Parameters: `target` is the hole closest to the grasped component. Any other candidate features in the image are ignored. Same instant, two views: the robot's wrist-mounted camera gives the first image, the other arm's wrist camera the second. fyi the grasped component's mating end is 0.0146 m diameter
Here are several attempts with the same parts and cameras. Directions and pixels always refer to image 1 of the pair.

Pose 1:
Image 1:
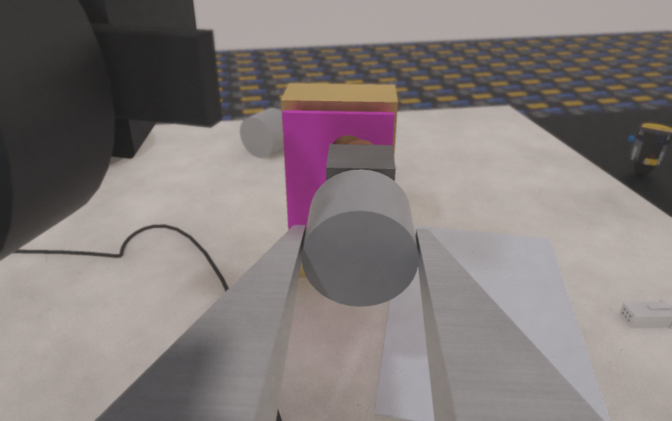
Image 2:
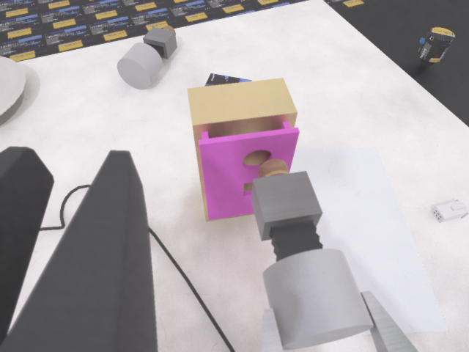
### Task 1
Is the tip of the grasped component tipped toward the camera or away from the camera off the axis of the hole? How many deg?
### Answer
0°
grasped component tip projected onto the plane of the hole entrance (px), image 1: [360, 147]
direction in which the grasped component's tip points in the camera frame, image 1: [0.05, -0.50, 0.86]

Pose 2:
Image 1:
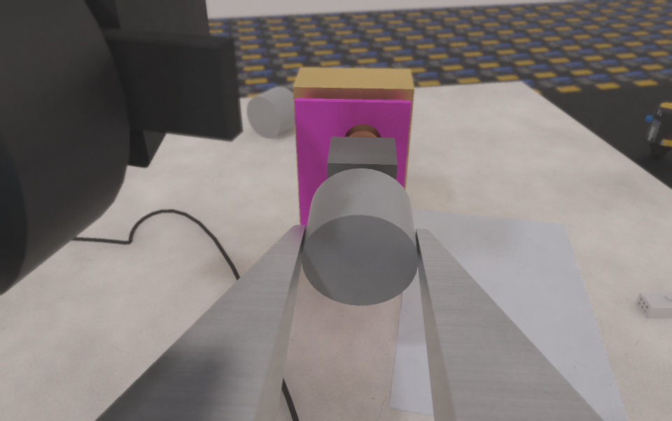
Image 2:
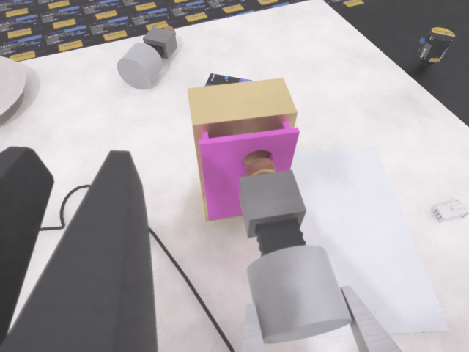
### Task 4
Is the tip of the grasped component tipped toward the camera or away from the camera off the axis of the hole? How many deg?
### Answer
0°
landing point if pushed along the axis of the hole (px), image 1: [362, 141]
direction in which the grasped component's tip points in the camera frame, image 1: [0.06, -0.55, 0.83]
